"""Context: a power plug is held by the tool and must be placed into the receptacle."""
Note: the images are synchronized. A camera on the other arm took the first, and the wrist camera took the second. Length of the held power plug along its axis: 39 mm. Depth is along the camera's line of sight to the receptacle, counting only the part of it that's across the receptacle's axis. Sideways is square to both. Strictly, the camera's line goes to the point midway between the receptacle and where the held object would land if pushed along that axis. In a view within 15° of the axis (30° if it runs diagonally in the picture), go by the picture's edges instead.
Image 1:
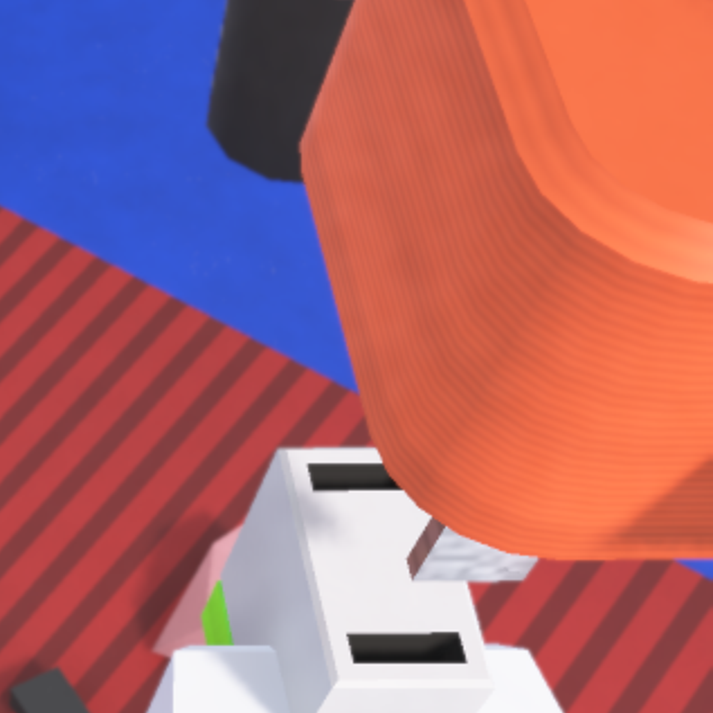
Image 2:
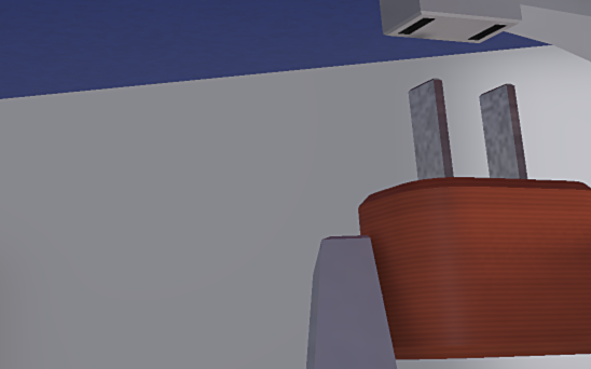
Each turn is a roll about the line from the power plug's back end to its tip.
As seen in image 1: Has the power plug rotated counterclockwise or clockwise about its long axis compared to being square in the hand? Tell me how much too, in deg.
Clockwise, 20 deg
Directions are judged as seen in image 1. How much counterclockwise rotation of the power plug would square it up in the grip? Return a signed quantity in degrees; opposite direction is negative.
20
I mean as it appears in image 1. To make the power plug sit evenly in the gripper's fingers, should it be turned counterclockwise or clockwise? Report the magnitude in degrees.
Counterclockwise, 20 deg
